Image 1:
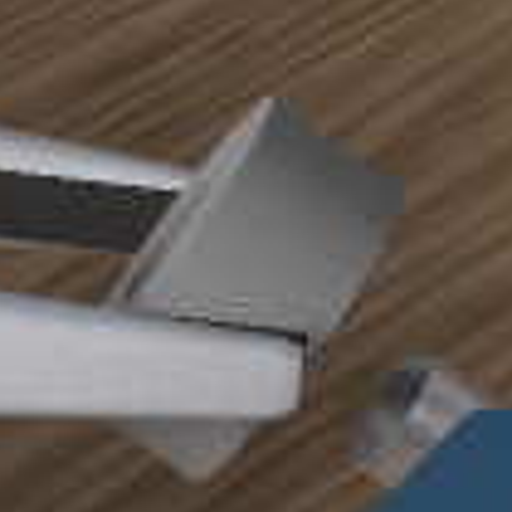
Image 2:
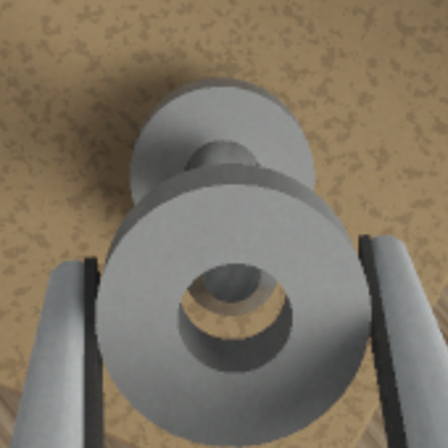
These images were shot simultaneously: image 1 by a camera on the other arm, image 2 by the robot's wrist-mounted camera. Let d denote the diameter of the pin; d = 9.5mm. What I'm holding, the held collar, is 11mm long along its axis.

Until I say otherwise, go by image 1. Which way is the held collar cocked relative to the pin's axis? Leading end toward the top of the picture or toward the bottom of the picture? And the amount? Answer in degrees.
0°
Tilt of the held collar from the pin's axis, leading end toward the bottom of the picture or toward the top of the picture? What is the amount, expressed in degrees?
0°
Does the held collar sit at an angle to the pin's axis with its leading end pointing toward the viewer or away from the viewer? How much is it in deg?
0°
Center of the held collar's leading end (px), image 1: (297, 336)
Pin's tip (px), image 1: (372, 393)
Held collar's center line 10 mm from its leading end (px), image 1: (175, 249)
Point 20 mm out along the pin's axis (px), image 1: (129, 219)
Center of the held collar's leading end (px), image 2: (232, 288)
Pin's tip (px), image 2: (231, 274)
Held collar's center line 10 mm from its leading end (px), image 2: (235, 316)
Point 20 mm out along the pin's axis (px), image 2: (236, 328)
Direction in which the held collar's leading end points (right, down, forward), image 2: [-0.17, -0.25, 0.95]
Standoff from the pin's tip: 6.4 mm
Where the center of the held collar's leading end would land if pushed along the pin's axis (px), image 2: (231, 272)
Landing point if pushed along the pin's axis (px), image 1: (373, 391)
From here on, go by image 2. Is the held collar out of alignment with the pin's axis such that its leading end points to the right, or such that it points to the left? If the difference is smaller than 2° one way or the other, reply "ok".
ok
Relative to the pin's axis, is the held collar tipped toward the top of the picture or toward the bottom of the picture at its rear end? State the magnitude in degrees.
0°
